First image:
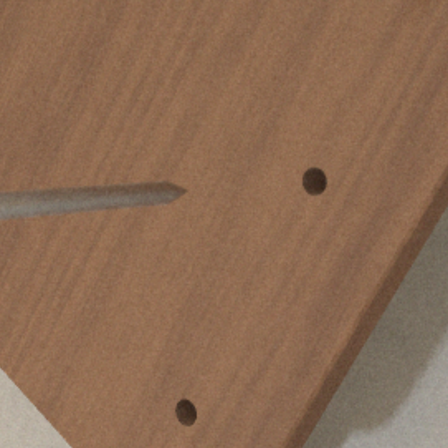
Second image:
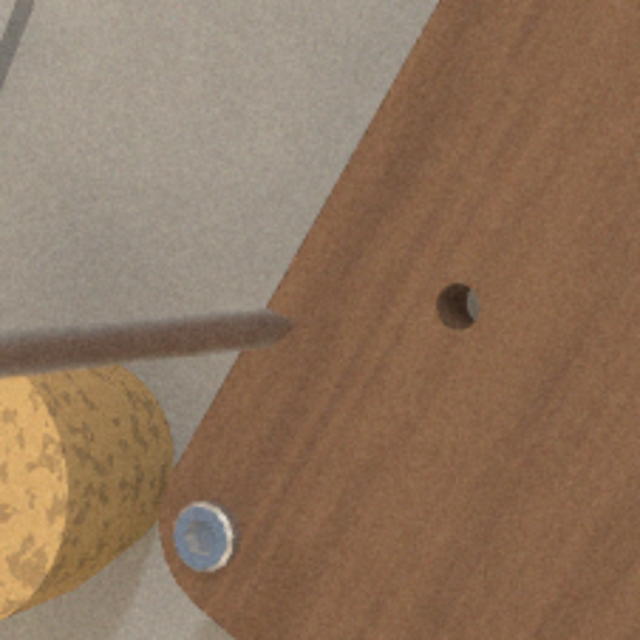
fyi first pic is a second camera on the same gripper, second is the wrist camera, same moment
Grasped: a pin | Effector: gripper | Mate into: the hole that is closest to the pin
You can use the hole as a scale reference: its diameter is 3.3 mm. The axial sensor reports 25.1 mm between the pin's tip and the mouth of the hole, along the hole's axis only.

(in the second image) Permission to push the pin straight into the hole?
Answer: Yes. It's lined up and straight, so push it straight in.
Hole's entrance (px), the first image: (314, 181)
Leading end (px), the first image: (186, 190)
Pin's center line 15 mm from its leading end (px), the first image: (92, 198)
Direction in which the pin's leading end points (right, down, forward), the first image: [0.65, 0.04, 0.76]
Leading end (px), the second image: (293, 324)
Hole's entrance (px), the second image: (457, 306)
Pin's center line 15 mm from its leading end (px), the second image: (162, 338)
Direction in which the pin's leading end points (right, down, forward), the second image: [0.53, 0.05, 0.85]
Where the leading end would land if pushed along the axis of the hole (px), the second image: (458, 306)
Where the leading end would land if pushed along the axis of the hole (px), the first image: (314, 181)

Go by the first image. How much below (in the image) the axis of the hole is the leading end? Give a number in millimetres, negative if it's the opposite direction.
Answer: 0.0
